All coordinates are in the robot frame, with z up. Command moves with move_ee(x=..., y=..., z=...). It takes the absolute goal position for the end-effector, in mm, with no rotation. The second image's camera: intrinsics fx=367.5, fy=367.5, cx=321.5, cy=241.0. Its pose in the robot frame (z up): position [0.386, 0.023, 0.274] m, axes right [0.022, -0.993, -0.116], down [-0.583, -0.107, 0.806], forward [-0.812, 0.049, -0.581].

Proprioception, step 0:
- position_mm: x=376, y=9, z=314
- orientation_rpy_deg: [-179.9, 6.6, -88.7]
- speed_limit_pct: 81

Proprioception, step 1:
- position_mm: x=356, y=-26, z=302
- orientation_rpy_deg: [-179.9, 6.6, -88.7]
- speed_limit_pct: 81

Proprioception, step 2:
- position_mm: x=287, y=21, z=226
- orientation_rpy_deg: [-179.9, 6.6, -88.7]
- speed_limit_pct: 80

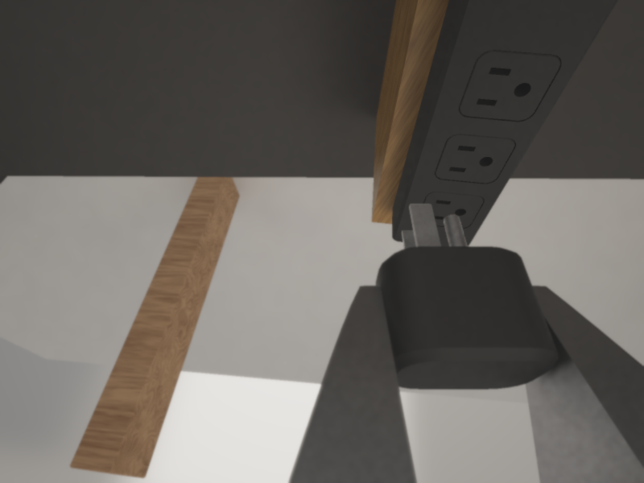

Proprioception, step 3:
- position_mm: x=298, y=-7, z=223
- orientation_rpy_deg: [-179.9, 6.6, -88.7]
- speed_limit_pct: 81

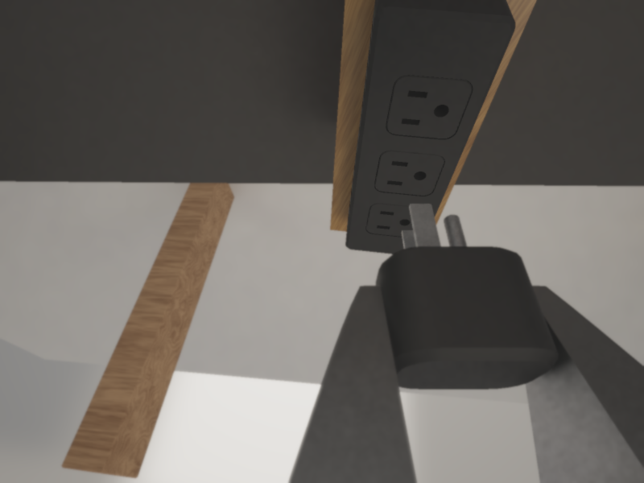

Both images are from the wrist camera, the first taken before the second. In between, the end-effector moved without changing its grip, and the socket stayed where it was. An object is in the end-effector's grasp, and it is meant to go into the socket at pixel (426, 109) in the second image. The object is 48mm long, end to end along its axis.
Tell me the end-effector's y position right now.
-7 mm
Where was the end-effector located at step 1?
x=356, y=-26, z=302
